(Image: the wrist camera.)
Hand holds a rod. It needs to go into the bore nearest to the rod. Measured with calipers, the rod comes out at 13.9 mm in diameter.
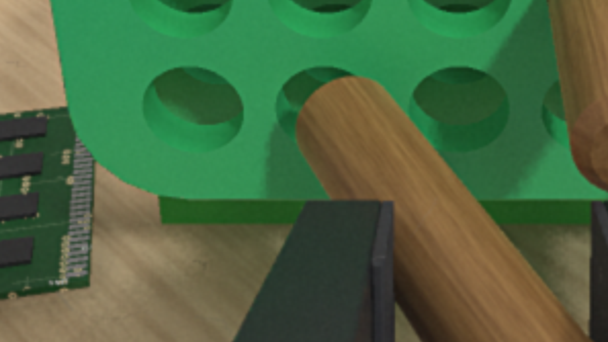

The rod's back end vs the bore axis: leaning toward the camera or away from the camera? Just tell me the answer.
Toward
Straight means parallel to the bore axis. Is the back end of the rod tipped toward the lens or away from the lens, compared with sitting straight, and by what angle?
Toward the lens, 7°
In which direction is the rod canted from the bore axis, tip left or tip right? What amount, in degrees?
23° left
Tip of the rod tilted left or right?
Left
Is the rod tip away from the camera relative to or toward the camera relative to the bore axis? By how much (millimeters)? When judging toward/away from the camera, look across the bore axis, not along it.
2.9 mm toward
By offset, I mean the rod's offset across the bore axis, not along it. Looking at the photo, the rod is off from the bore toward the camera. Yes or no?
Yes
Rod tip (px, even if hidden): (340,116)
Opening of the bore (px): (326,110)
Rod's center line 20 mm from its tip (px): (395,192)
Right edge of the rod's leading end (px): (374,115)
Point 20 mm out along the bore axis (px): (311,195)
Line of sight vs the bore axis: 32°
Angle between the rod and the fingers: 29°
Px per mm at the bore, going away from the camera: 6.1
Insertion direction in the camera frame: [0.00, -0.45, 0.89]
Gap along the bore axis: 5.5 mm
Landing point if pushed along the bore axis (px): (343,95)
